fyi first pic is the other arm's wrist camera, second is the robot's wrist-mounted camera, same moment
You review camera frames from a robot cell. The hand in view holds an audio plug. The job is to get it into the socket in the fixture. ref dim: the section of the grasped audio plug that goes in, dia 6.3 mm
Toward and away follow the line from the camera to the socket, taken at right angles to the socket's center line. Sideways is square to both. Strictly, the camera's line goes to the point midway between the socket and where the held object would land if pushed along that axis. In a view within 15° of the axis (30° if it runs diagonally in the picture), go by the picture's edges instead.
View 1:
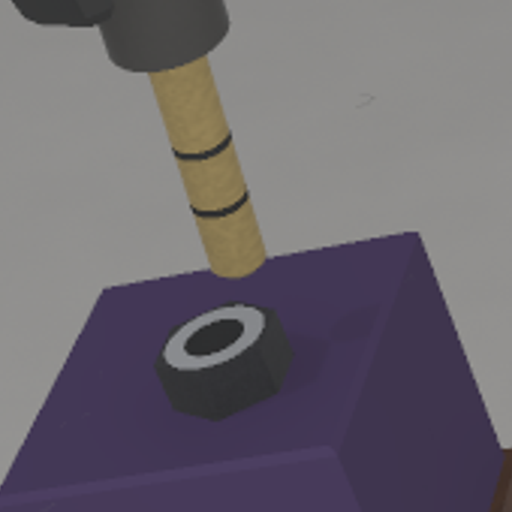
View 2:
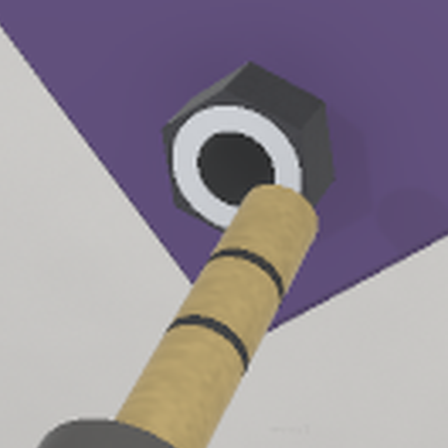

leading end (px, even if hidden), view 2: (284, 209)

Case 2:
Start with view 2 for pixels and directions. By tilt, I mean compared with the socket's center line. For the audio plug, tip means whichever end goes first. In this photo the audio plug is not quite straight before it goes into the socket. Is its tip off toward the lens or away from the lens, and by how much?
Toward the lens, 8°

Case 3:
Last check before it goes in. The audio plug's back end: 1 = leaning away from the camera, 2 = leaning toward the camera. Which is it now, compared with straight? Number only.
1
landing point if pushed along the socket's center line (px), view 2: (306, 180)
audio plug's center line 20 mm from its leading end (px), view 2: (187, 384)
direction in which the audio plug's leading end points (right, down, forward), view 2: [0.26, -0.49, 0.83]
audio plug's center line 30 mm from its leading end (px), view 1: (168, 35)
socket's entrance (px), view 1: (214, 337)
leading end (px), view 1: (240, 265)

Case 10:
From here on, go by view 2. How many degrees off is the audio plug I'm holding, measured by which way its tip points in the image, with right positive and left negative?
-6°

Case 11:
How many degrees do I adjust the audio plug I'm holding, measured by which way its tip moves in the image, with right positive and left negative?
6°
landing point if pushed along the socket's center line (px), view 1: (257, 306)
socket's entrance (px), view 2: (236, 169)
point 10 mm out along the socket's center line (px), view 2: (188, 224)
